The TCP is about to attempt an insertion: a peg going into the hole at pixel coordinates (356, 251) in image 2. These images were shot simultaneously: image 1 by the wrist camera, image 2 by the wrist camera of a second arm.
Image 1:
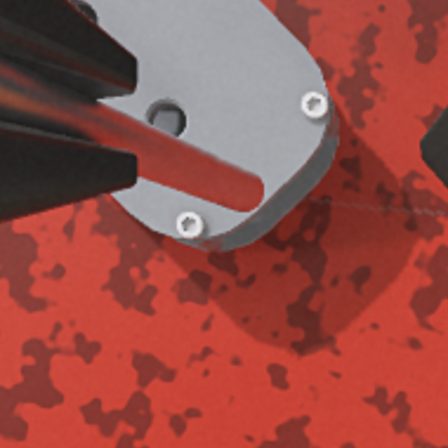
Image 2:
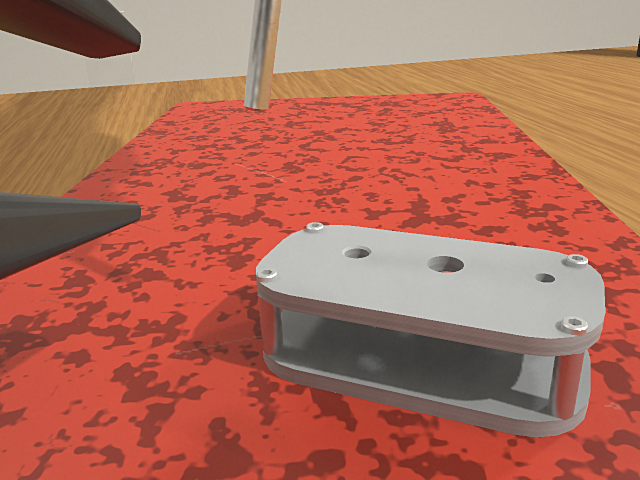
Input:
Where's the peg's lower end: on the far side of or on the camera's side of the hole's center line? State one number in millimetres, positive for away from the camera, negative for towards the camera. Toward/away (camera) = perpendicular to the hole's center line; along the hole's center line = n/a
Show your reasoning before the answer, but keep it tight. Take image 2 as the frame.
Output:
Image 2: tip at [255, 109], hole at [356, 251]
Image 1: tip at [245, 191], hole at [167, 120]
Let g be the gap along the axis, d the offset away from image 2's camera, and s the offset to the right in image 2
s ≈ -22.1 mm
In image 2 it looks 33.1 mm out along the axis: 0.9 g + 0.43 d + 0.04 s = 33.1
In image 1 it looks 0.1 mm across the axis (down is positive): 0.93 d + 0.36 s = 0.1
Solving: g = 33.6 mm, d = 8.7 mm
So: 8.7
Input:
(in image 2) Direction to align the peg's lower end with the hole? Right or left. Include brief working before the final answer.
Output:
Tip at [255, 109], hole at [356, 251]
Gap along the axis ≈ 33.6 mm
Pushed straight in, it lands at [267, 241]
Its miss has a component of 88.7 px left
Scale that way ≈ 4.02 px/mm
Offset = 88.7 / 4.02 = 22.1 mm
So: Right
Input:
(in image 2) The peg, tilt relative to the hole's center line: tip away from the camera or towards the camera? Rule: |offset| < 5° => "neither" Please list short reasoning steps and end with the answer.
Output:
If it were straight, the peg would be seen about 78° from end-on
It's seen about 81° from end-on
Its tail end leans 81 - 78 = 3° away from the camera, so its tip points towards the camera
So: neither
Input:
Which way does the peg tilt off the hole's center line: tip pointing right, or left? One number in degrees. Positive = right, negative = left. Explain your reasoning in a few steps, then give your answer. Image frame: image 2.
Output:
Tip at [255, 109]
20 mm back along its center line: [266, 18]
If it were straight, that would be at [247, 17]
The difference has a component of 17.7 px right
At about 4.59 px/mm, that's 17.7 / 4.59 = 3.9 mm
Its tail end leans asin(3.9 / 20) = 11° that way, so its tip points left
So: -11
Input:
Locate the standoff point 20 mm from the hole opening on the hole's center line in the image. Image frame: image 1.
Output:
[137, 93]
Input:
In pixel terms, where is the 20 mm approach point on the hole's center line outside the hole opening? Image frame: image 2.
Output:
[355, 172]
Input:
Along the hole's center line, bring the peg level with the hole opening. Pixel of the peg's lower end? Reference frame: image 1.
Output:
[276, 219]
